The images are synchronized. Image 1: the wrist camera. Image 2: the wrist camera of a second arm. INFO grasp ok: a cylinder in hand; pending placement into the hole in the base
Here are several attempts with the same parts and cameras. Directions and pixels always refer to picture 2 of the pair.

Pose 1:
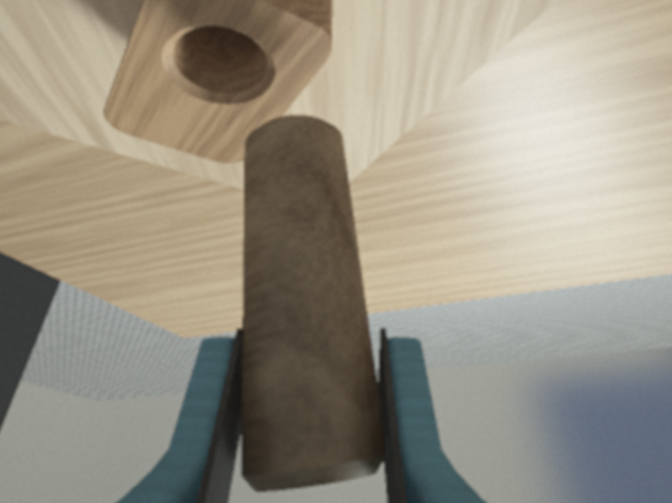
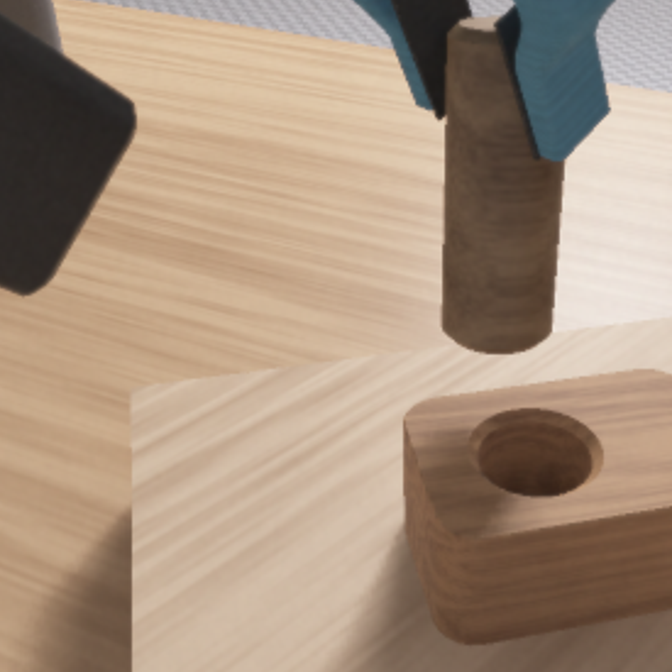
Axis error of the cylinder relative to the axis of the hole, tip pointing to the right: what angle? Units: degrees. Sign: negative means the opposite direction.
1
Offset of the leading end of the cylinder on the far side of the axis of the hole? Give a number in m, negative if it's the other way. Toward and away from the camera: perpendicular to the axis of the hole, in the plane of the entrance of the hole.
0.0172
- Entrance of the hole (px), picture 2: [535, 450]
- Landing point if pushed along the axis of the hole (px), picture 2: [492, 393]

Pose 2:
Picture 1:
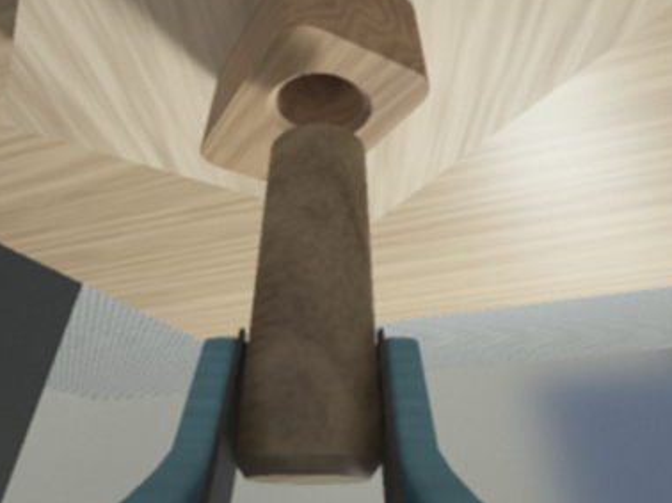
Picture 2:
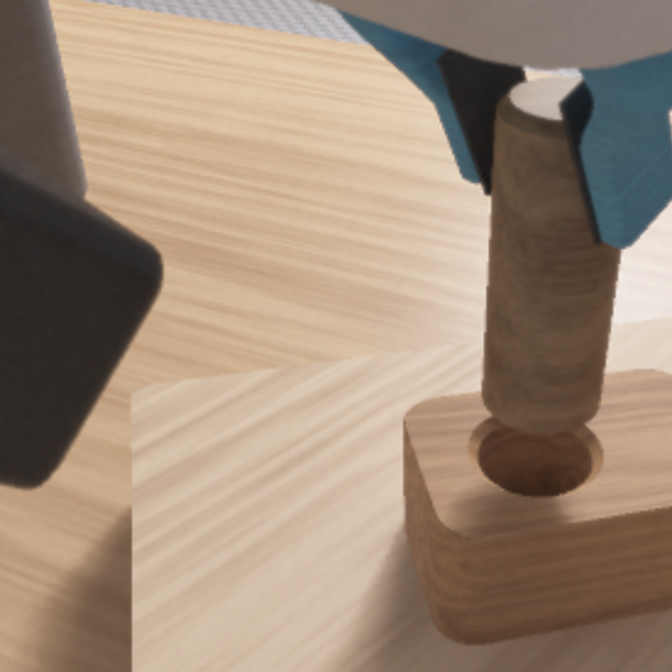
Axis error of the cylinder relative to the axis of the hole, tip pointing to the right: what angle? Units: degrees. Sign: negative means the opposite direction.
0
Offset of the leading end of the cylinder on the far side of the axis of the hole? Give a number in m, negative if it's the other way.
0.0000
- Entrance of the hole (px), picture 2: [535, 450]
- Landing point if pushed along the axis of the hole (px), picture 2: [535, 450]

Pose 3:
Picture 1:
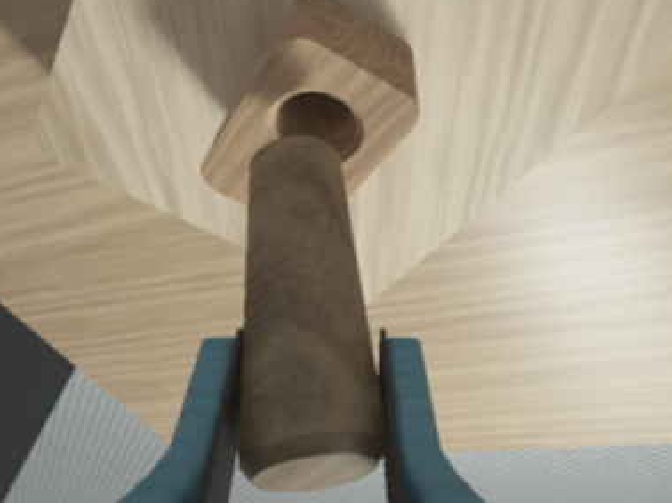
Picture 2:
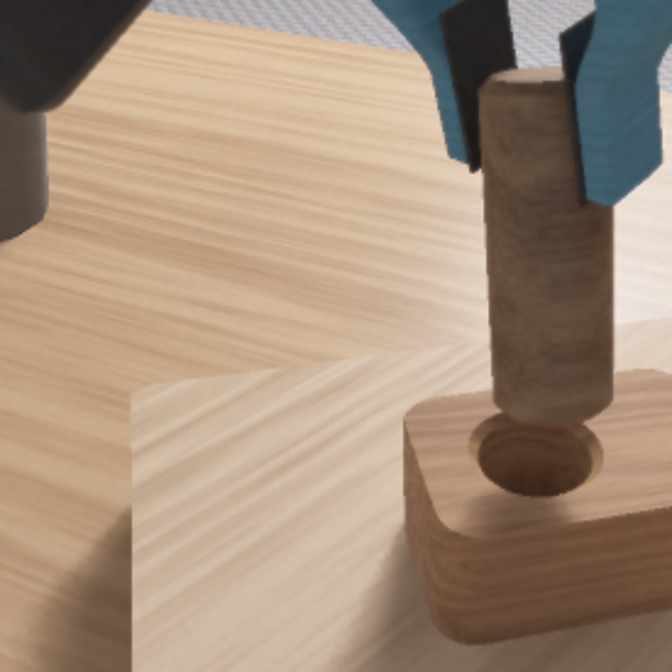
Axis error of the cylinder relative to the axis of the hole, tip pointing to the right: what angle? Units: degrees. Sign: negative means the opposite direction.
6
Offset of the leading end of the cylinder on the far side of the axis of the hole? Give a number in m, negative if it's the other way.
-0.0019
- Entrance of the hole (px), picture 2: [535, 450]
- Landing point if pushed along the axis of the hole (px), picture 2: [547, 457]

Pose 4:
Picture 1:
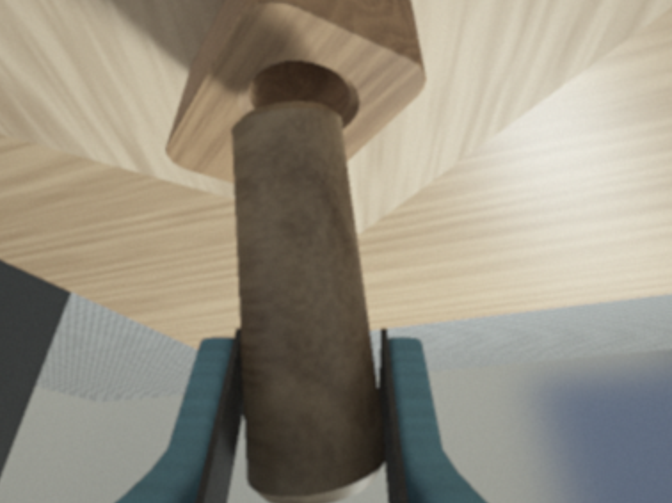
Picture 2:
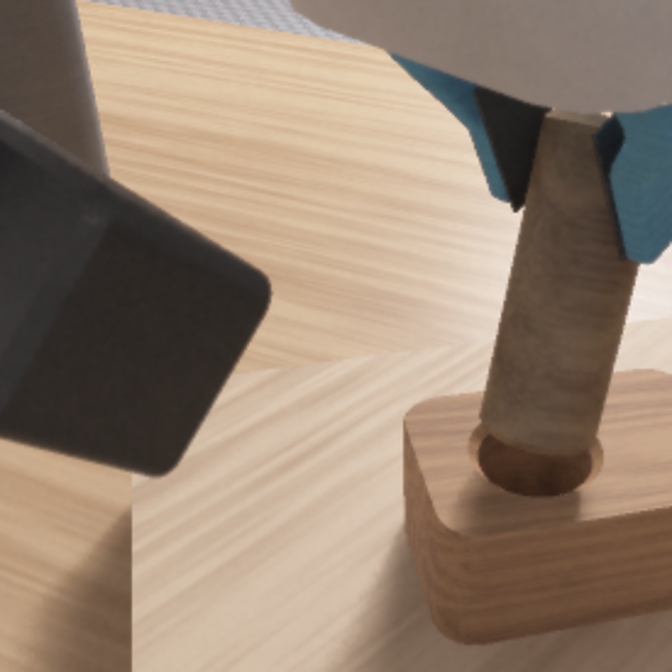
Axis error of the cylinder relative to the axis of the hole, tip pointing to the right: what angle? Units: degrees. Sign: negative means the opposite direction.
-7
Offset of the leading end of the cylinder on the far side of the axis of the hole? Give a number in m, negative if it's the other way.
-0.0039
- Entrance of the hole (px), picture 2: [535, 450]
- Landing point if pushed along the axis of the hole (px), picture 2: [532, 463]

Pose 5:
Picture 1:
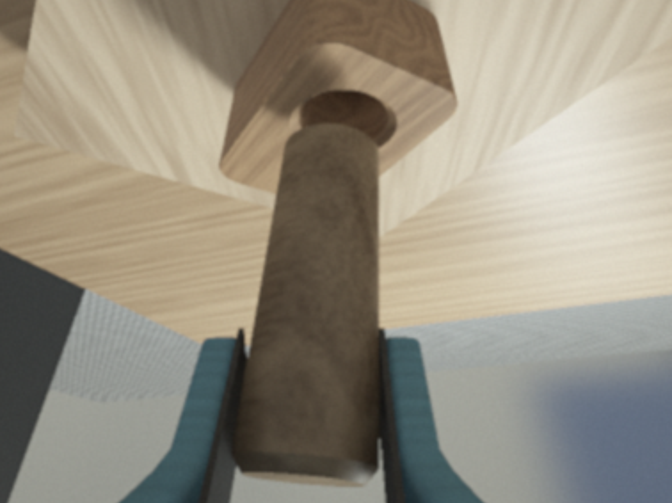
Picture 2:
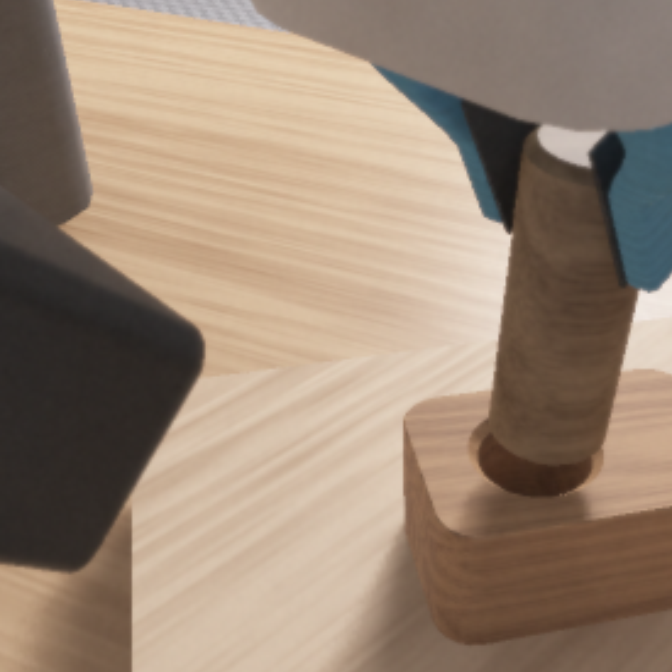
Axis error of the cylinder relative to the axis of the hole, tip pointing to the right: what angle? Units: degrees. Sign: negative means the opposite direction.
-3
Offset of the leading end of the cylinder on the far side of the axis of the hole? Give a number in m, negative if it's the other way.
-0.0024
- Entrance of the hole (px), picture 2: [535, 450]
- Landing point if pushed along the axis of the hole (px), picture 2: [543, 459]

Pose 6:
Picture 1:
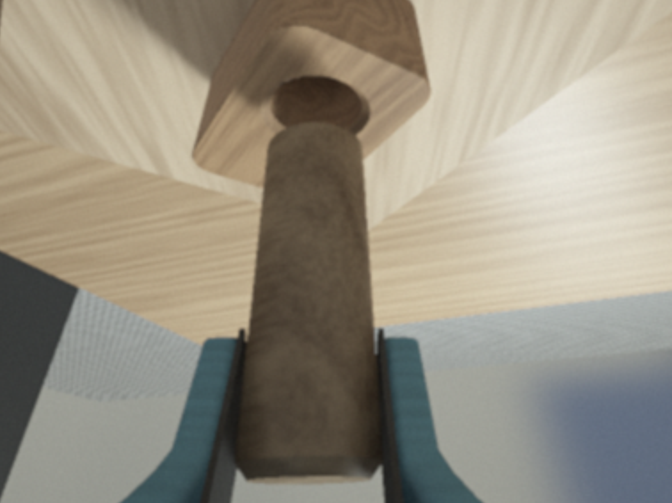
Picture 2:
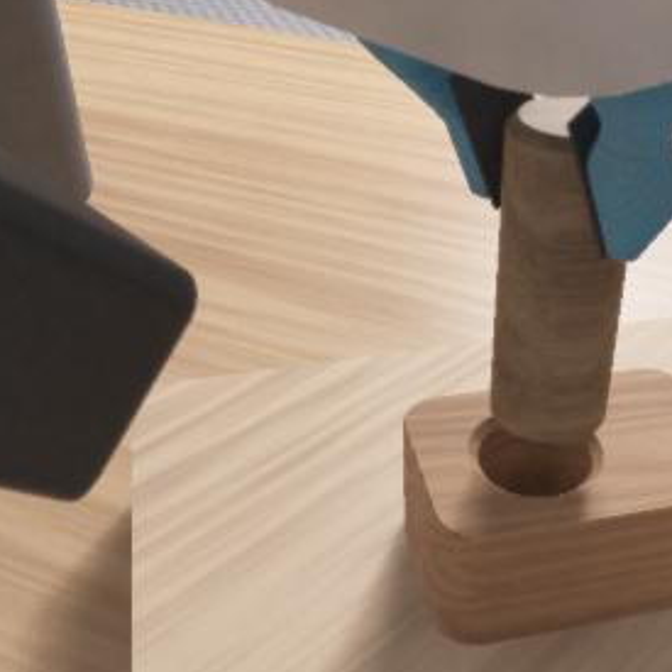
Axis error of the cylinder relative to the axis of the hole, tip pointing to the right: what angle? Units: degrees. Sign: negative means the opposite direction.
0
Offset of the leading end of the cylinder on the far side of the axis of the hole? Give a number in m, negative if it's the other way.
0.0020
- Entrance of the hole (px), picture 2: [535, 450]
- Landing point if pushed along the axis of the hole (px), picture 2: [543, 444]
